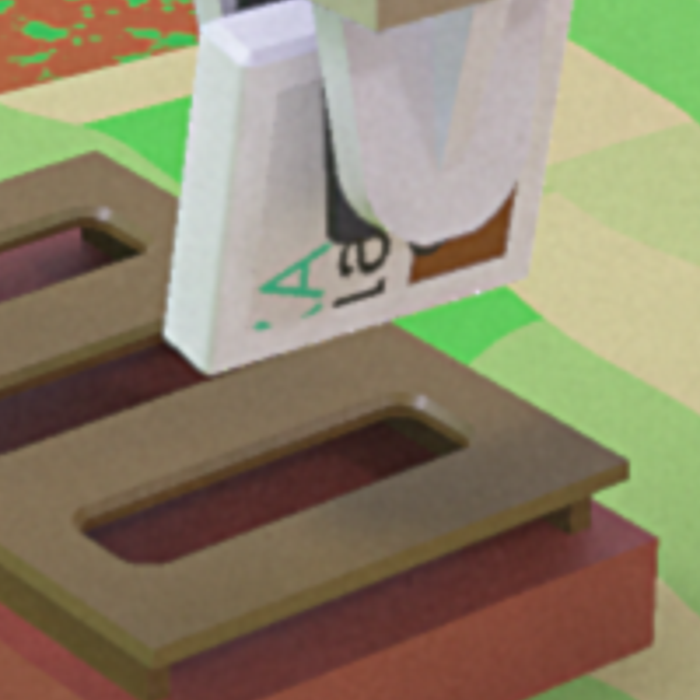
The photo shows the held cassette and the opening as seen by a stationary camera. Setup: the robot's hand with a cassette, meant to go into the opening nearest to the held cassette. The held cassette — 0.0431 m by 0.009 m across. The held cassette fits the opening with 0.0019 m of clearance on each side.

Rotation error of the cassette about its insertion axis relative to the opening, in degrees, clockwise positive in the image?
+4
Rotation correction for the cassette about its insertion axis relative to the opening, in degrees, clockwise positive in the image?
-4
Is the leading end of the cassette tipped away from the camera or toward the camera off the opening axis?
Away
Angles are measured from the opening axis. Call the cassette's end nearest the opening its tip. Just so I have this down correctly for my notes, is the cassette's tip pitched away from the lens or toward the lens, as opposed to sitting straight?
Away
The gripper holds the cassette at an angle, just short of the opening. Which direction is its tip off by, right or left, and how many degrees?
Left, 5 degrees
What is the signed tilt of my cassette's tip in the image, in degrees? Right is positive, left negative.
-5°
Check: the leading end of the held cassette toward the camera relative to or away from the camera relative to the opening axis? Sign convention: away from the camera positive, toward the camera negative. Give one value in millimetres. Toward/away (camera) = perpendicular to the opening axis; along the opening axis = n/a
5
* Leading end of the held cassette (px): (347, 312)
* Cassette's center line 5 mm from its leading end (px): (353, 273)
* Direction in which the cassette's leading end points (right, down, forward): [-0.07, 0.86, 0.50]
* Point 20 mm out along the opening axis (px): (281, 312)
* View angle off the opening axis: 60°
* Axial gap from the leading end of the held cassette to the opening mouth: 17 mm
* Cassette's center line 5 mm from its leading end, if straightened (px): (349, 270)
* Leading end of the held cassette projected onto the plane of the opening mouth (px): (343, 454)
